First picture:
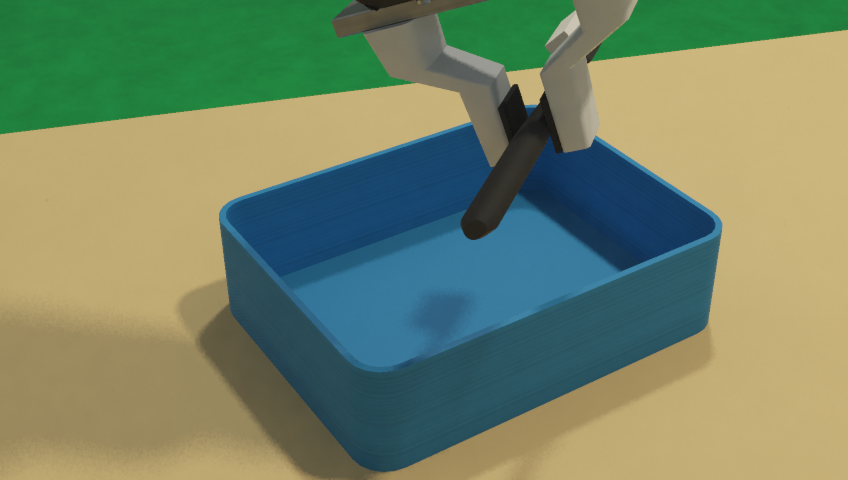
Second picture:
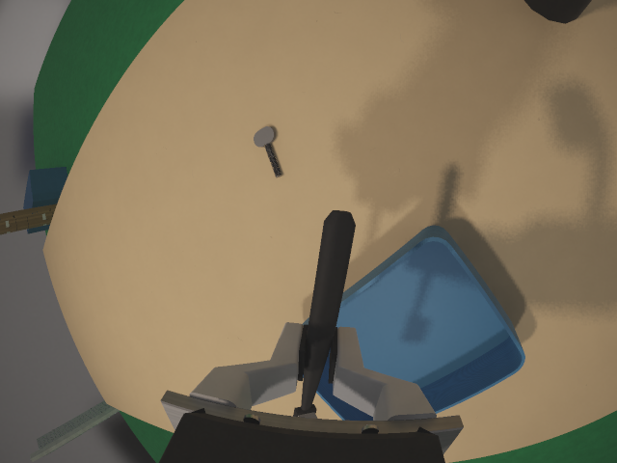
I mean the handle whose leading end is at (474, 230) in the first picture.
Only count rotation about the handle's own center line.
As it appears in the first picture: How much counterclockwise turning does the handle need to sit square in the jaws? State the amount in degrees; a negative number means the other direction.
-25
